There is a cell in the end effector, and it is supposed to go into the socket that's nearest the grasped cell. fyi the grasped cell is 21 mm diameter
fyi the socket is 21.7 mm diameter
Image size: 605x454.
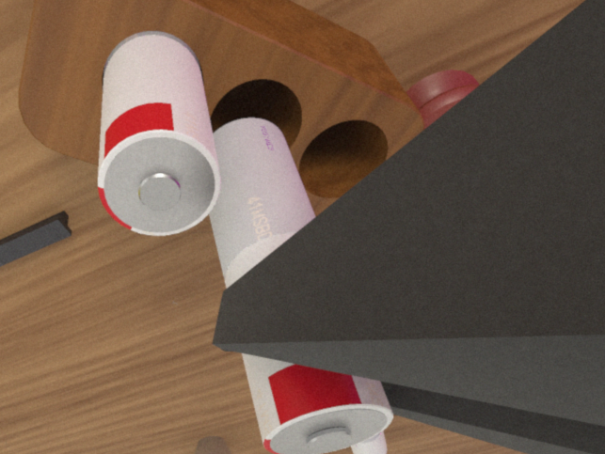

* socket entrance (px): [254, 127]
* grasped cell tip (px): [241, 157]
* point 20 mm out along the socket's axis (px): [269, 178]
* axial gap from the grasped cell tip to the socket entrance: 3.0 mm
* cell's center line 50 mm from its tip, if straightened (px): [281, 319]
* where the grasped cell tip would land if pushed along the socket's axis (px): [239, 150]
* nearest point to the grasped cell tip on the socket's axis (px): [256, 134]

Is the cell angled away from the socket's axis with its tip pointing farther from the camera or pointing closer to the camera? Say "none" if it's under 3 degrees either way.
closer

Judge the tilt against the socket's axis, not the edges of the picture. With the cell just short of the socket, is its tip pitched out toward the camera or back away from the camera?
Out toward the camera

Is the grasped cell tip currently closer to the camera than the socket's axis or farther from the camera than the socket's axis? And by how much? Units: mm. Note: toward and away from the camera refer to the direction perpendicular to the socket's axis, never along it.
farther, 4.5 mm

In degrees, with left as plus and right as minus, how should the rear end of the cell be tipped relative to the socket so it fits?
+2°
